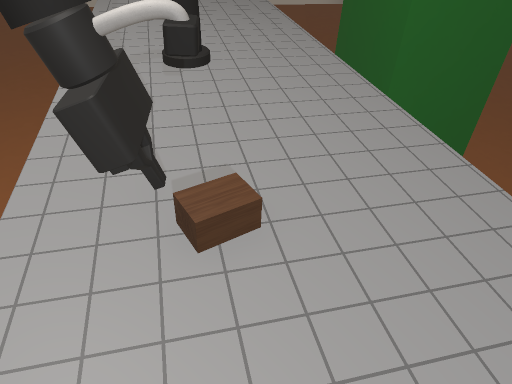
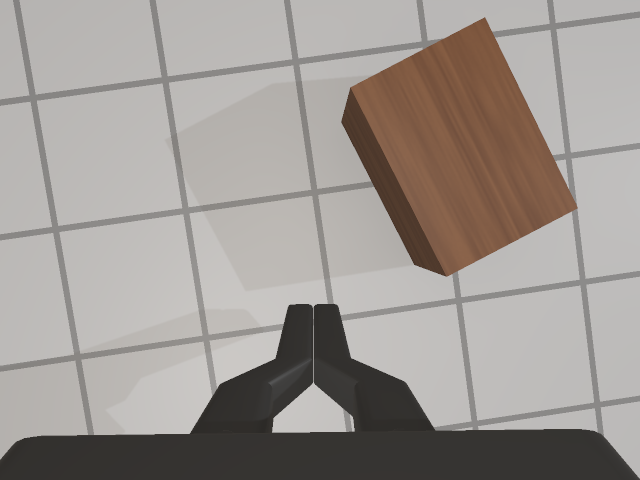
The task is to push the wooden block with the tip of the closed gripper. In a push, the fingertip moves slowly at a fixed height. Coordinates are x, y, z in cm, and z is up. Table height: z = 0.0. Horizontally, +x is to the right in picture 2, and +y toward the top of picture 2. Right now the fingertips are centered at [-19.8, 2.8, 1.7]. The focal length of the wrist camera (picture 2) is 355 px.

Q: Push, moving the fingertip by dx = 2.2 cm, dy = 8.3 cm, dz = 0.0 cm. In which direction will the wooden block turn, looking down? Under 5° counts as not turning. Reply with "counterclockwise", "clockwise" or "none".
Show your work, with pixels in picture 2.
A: The push goes from [313, 317] to [373, 86].
In picture 2, it goes mostly up.
The center of mass is at [444, 159].
The push's line passes left of the center of mass.
Pushing up, left of the center of mass, turns it clockwise.
Answer: clockwise
